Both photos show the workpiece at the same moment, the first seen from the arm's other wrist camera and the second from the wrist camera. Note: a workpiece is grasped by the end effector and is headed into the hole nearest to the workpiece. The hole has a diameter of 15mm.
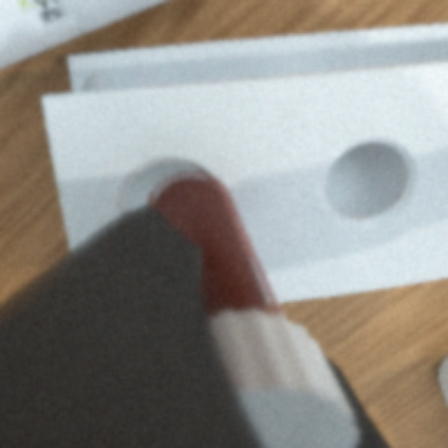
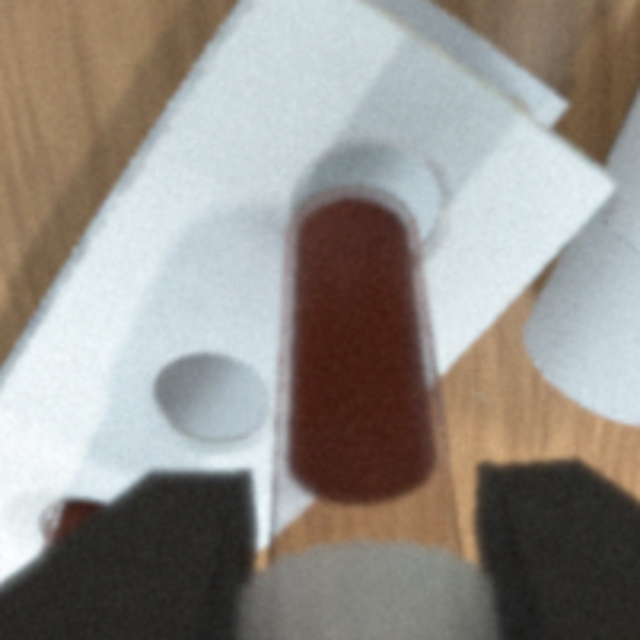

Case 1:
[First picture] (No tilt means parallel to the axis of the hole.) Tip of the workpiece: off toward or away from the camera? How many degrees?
Away, 6°
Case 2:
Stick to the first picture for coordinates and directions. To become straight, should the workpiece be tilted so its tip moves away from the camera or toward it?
It should be tilted so its tip moves toward the camera.
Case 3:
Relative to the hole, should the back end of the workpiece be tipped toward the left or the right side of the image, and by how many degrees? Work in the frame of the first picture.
Toward the left side, 5 degrees
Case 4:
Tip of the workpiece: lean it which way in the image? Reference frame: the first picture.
Right
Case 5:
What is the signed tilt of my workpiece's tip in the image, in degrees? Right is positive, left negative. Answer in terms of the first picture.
-5°
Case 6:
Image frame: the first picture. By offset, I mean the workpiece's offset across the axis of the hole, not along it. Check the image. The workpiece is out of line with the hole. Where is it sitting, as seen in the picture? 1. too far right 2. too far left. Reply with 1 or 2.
1
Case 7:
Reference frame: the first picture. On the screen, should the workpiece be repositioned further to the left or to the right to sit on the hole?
It should be repositioned further to the left.
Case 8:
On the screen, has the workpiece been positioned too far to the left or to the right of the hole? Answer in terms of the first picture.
It has been positioned too far to the right.
